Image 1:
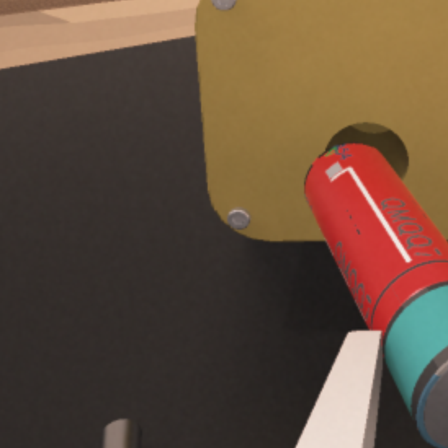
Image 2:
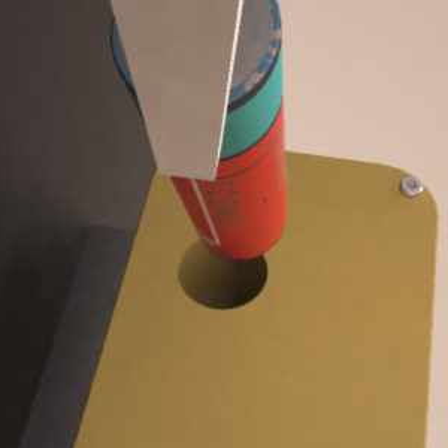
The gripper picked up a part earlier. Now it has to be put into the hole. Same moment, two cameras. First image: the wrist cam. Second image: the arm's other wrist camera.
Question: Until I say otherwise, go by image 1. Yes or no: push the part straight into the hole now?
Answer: No. Swing the part's rear end 21 degrees to the left, pivoting on its tip. Move the part 3 mm to the right and 2 mm further from the camera. Then guide it straight in.

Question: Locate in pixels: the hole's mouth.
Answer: (366, 161)

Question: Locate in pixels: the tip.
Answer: (346, 180)

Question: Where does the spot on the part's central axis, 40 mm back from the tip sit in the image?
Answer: (443, 338)

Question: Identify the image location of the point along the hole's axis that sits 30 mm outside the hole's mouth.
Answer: (354, 252)

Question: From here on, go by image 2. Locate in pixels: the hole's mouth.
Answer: (222, 270)

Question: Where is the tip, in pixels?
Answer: (240, 216)

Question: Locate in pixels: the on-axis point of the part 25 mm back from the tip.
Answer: (224, 150)

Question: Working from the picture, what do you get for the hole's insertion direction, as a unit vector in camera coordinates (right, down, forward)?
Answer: [0.01, 0.44, 0.90]

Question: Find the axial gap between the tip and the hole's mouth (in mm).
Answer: 12 mm

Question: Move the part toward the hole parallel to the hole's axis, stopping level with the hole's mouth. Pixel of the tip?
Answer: (238, 260)

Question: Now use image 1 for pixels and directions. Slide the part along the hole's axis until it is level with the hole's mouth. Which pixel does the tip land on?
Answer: (351, 150)
